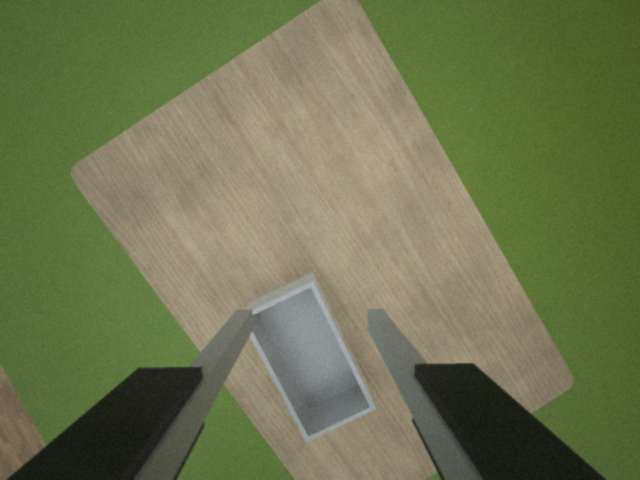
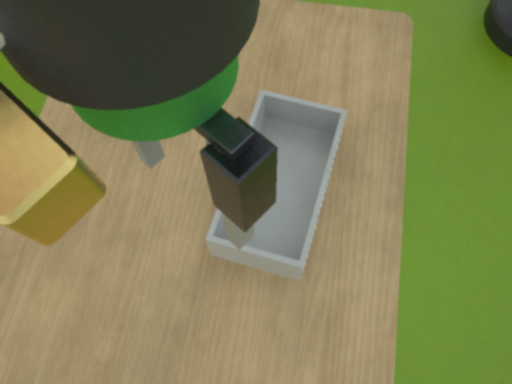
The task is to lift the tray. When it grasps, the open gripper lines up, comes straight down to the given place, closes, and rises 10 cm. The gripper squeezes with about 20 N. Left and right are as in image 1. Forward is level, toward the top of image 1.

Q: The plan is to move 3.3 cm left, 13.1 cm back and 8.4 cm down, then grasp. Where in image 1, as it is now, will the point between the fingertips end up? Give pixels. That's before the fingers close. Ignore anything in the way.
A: (275, 418)

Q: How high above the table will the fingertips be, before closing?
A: 2.0 cm

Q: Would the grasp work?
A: No.
